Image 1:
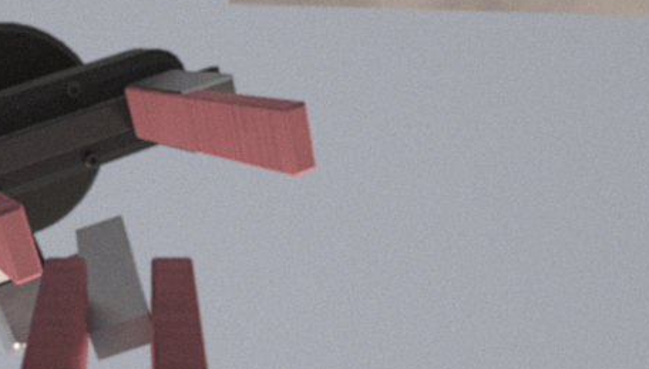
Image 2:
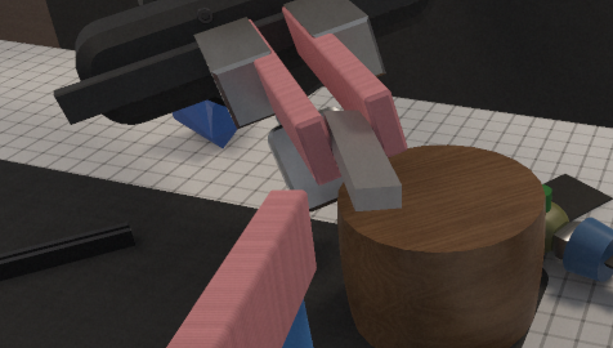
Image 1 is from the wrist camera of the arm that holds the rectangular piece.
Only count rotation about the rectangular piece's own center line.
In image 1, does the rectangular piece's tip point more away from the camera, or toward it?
Away
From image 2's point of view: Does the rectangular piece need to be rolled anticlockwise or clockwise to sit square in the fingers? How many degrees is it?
Anticlockwise, 17.5 degrees
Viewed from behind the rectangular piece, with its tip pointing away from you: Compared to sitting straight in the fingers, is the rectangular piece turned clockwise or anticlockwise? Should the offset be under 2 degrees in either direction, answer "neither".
Anticlockwise
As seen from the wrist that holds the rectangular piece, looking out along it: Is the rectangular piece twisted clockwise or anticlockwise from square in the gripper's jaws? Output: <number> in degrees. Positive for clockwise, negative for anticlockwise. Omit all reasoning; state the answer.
-17.5
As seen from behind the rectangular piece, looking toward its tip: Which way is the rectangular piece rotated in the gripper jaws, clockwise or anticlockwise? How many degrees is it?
Anticlockwise, 17.5 degrees
